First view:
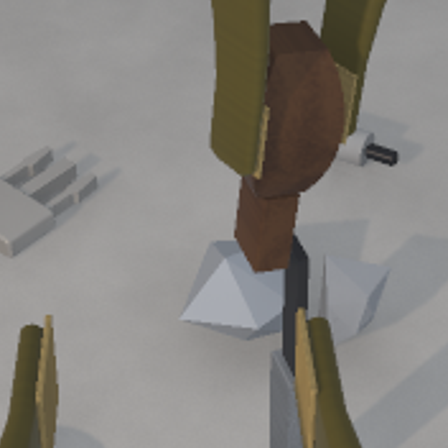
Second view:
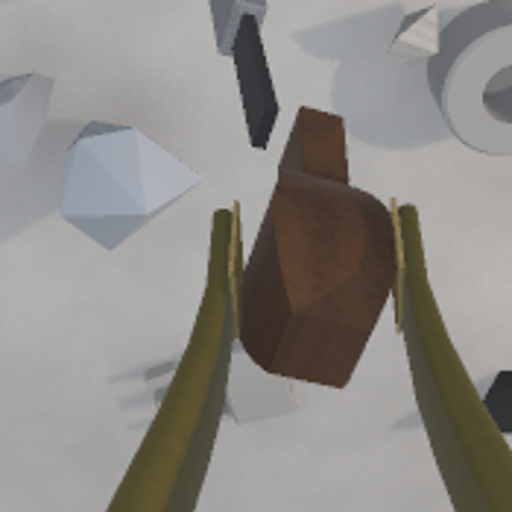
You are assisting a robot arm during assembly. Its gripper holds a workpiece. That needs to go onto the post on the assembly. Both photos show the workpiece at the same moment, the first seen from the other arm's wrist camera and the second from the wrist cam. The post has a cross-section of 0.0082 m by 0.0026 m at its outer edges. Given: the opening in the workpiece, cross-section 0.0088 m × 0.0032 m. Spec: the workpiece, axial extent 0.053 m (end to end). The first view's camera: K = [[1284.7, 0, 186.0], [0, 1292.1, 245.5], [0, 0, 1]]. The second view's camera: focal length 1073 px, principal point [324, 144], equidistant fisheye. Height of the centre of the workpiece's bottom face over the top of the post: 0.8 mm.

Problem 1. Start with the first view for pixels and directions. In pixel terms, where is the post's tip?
[296, 247]
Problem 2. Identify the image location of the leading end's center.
[260, 252]
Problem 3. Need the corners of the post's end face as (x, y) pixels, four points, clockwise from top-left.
[284, 237], [295, 234], [309, 258], [298, 261]
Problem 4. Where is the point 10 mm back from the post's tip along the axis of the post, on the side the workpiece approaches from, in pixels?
[298, 213]
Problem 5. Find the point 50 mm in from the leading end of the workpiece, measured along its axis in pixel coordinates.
[289, 51]
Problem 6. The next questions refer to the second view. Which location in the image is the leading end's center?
[310, 143]
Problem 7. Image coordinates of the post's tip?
[265, 128]
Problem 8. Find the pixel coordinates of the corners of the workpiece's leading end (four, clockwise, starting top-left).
[300, 104], [344, 116], [319, 180], [276, 168]
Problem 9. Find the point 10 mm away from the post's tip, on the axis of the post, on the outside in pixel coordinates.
[272, 159]
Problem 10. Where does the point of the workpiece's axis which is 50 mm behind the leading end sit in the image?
[317, 337]
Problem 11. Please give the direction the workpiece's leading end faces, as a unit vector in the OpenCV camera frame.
[-0.03, -0.52, 0.85]
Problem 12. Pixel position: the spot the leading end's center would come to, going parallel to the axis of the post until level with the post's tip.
[309, 140]
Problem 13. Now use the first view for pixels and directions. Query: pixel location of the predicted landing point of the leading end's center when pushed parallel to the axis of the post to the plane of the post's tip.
[260, 254]
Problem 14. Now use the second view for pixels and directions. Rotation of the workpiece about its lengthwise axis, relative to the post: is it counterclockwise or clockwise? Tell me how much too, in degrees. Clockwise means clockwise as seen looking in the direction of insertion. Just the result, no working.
Counterclockwise, 0.2°
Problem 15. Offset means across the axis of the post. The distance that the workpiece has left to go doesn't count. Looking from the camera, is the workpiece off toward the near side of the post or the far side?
Far side
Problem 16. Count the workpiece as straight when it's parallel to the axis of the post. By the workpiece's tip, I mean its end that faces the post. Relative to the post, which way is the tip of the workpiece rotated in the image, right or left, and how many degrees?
Right, 7.5 degrees
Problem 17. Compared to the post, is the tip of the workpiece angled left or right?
Right.
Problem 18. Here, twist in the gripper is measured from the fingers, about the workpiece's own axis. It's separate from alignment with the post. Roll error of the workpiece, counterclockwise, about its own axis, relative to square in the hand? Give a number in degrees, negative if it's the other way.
-19.3
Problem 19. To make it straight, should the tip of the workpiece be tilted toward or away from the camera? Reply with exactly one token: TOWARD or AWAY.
TOWARD
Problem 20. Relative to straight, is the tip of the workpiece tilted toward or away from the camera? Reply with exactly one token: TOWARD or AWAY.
AWAY
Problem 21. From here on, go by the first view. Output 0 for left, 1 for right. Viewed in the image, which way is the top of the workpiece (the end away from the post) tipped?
1
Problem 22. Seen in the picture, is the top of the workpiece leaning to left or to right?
right
